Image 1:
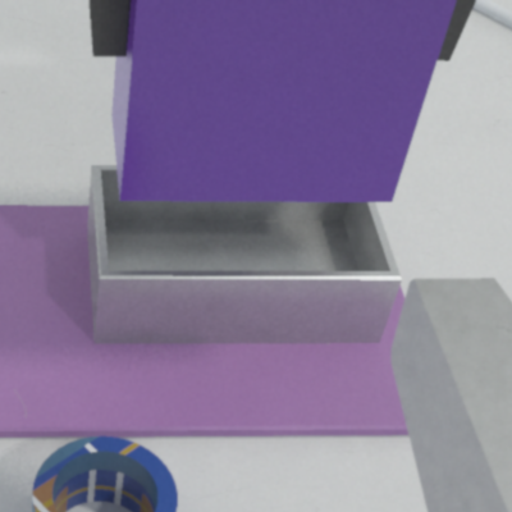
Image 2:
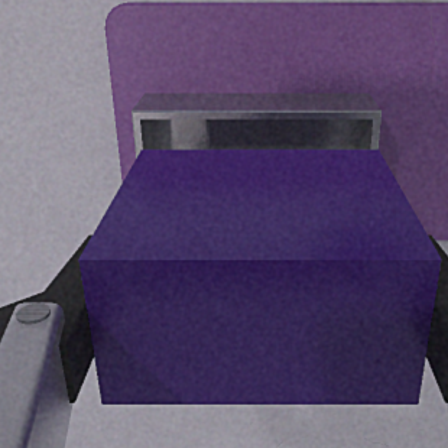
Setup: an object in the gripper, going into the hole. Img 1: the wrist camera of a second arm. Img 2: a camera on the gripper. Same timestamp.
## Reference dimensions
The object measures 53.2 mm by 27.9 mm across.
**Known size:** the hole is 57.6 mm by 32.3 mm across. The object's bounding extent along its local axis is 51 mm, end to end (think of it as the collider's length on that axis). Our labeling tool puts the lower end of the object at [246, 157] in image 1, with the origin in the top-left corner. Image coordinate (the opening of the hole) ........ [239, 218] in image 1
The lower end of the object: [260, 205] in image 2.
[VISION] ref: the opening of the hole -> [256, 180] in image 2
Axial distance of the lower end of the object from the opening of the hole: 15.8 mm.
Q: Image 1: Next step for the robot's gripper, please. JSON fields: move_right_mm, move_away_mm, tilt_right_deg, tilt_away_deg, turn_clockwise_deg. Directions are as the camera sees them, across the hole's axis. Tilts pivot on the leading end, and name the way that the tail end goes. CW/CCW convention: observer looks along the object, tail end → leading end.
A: {"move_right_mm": 0.9, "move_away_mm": -0.1, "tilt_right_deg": 0, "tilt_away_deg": 0, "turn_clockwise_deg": 0}
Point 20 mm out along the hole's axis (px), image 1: [254, 141]
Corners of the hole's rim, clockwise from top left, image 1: [100, 169], [357, 171], [390, 271], [108, 270]
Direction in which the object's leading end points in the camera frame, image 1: [-0.04, 0.68, 0.73]
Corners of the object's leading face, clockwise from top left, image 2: [141, 149], [378, 149], [368, 257], [152, 257]
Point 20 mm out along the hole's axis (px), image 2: [256, 211]
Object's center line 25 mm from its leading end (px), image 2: [260, 257]
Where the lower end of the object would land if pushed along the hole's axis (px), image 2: [260, 181]
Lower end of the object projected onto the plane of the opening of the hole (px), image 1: [235, 217]
